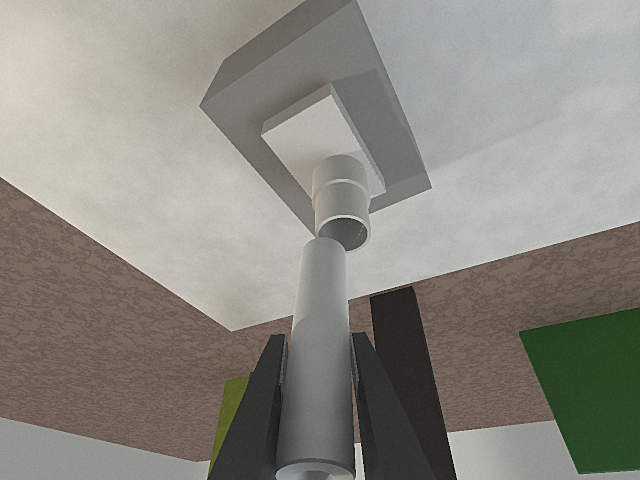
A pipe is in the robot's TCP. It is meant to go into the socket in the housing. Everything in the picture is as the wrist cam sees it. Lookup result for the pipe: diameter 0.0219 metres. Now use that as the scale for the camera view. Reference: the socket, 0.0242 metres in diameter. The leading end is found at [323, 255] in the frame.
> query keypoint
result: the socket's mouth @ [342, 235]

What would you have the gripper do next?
Swing the pipe's back end 11° farther from the camera, pivoting on its leading end. Shift the pipe 9.8 mm right and 6.4 mm closer to the camera. Then push it straight in.

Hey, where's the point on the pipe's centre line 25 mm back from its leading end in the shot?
[322, 291]

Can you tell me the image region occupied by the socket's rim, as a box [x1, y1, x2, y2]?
[318, 217, 367, 251]

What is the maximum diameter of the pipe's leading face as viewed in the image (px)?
45

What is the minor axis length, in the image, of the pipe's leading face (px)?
35

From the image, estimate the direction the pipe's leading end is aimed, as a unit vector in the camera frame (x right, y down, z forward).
[0.02, -0.60, 0.80]

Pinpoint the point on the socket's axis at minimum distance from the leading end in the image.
[343, 246]

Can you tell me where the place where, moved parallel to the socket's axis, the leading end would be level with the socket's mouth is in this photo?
[323, 244]
